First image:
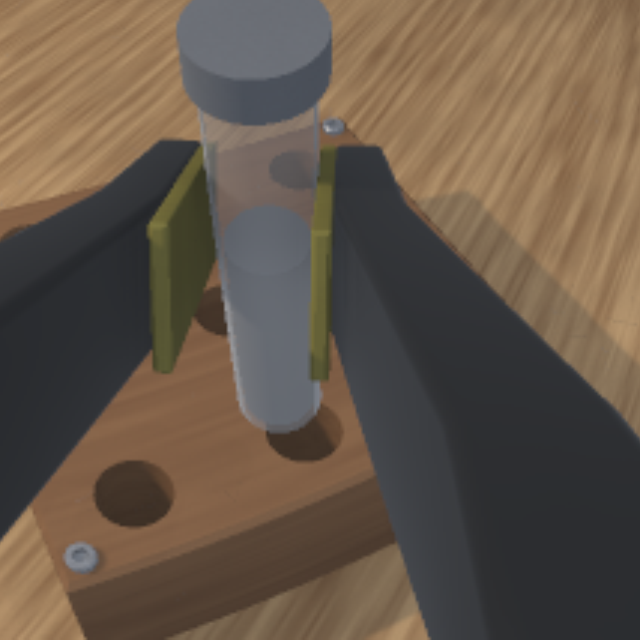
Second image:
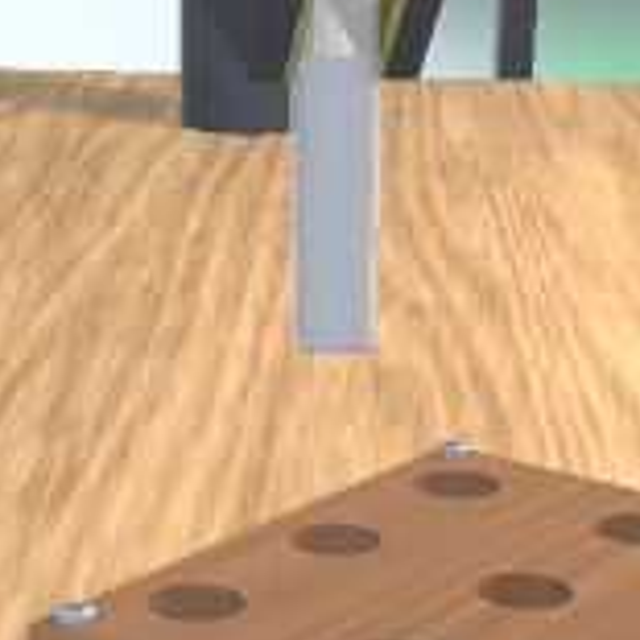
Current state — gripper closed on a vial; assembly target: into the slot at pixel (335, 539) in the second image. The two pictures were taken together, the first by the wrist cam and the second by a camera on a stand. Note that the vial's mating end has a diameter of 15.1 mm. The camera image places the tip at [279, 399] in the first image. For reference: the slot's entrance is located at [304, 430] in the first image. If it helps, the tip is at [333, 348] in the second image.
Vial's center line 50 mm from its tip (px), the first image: [267, 241]
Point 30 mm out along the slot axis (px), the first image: [308, 347]
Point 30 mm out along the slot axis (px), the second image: [339, 376]
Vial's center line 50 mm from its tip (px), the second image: [334, 59]
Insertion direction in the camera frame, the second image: [-0.01, 0.92, 0.39]
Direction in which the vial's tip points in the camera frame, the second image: [0.01, 0.97, 0.26]
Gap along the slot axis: 0.0308 m
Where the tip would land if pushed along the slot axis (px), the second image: [329, 512]
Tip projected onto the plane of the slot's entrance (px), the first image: [278, 481]
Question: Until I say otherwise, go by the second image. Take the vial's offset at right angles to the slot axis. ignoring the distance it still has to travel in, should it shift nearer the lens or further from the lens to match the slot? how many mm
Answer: nearer the lens, 14.4 mm
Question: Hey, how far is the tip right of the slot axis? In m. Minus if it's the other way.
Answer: -0.0012
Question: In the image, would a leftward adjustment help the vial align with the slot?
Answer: No
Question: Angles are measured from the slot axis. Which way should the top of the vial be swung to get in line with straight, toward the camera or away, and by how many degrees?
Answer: Toward the camera, 8°
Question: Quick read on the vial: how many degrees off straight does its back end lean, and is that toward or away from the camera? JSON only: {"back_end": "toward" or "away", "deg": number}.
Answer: {"back_end": "away", "deg": 8}
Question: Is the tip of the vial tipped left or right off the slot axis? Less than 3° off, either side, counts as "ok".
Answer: ok
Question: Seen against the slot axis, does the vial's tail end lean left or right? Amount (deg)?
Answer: Left, 1°
